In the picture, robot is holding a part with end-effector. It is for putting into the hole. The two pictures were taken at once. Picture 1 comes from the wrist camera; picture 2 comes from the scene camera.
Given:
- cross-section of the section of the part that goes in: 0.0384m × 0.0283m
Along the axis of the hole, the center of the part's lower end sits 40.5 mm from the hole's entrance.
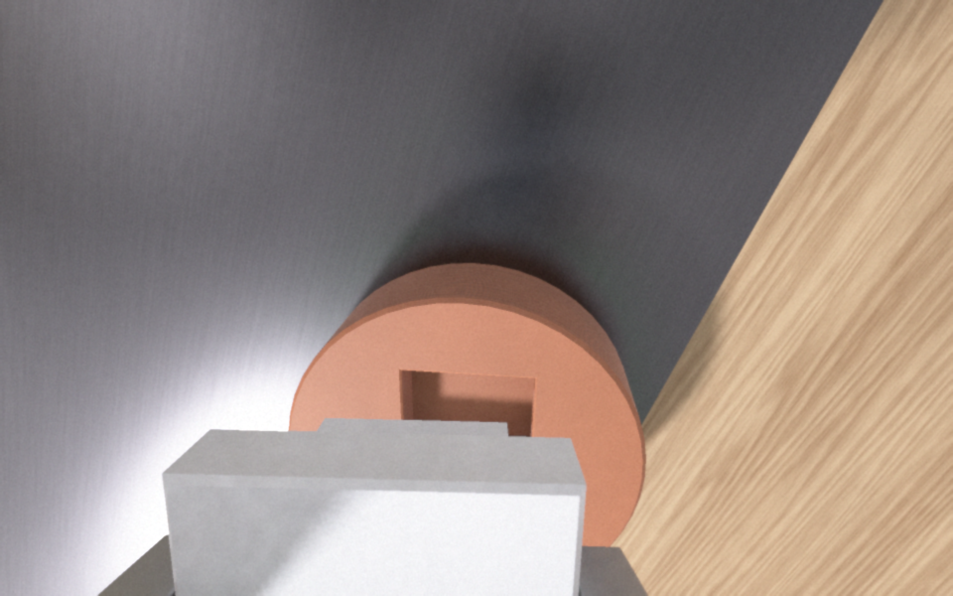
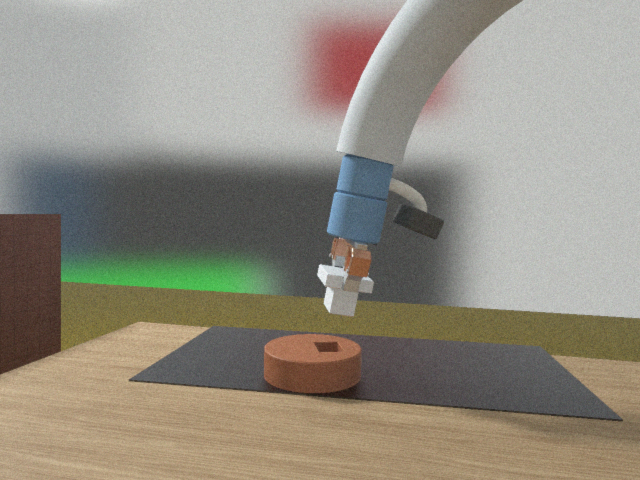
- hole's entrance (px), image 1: [467, 417]
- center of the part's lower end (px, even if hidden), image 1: [416, 477]
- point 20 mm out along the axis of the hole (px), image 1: [458, 461]
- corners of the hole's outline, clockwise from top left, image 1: [400, 370], [535, 379], [530, 462], [404, 452]
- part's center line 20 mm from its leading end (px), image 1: [403, 537]
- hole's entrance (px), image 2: [328, 346]
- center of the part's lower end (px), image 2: [338, 310]
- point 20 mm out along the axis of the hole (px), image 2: [329, 329]
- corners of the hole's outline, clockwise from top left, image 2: [313, 342], [337, 341], [344, 351], [319, 352]
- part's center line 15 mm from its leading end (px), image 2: [340, 298]
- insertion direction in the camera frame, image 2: [-0.03, 1.00, 0.05]
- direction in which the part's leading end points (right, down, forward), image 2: [-0.19, 0.98, 0.10]
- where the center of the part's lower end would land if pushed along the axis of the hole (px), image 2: [337, 344]
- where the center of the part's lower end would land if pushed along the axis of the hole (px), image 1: [445, 383]

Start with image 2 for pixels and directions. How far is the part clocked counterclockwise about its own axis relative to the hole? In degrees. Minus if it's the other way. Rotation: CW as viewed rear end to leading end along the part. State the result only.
0

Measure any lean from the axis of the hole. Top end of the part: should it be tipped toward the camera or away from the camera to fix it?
away

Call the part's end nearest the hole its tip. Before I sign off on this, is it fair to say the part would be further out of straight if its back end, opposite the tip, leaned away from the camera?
No

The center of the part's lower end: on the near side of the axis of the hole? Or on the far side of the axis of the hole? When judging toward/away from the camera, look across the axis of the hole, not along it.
far side

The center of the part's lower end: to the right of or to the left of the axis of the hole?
right

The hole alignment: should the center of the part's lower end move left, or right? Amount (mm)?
9 mm left

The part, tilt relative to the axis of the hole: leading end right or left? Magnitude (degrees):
10° left

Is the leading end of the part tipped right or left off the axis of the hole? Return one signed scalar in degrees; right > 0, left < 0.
-10
